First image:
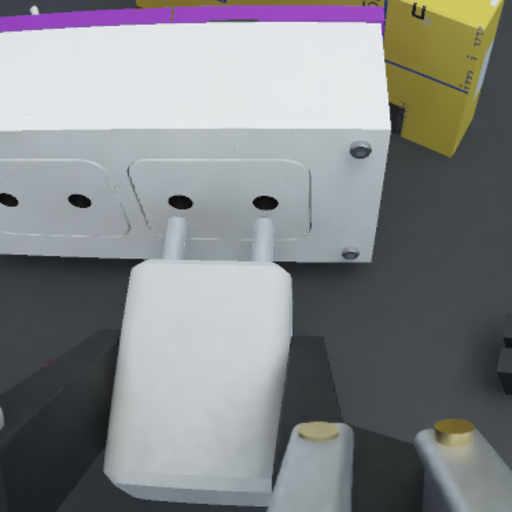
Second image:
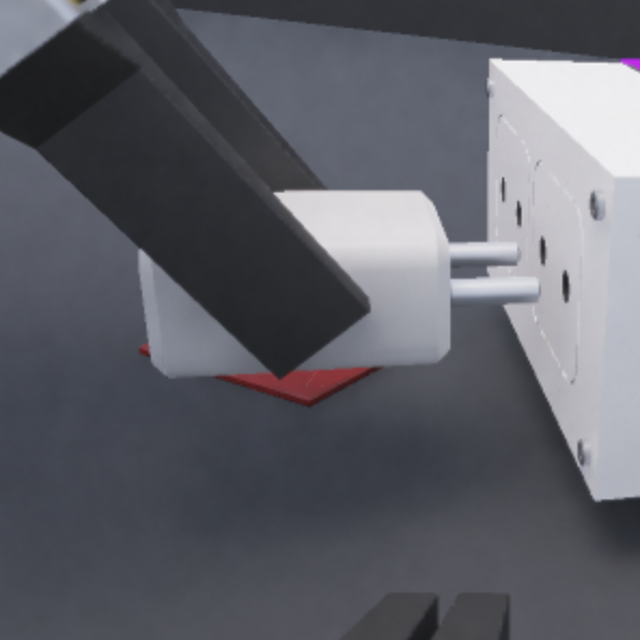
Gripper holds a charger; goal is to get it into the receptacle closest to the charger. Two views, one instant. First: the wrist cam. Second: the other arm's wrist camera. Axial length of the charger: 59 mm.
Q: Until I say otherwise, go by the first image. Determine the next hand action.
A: It's lined up and straight, so guide it straight in.
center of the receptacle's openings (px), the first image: [222, 202]
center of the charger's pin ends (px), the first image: [220, 220]
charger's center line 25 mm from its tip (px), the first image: [210, 326]
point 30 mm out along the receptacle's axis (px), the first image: [210, 328]
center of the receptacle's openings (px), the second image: [553, 267]
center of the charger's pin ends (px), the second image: [528, 270]
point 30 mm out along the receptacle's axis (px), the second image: [377, 273]
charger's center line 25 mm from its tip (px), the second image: [380, 275]
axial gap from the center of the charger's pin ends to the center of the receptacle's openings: 4 mm
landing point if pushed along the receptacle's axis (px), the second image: [553, 270]
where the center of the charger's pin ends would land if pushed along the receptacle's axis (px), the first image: [222, 203]
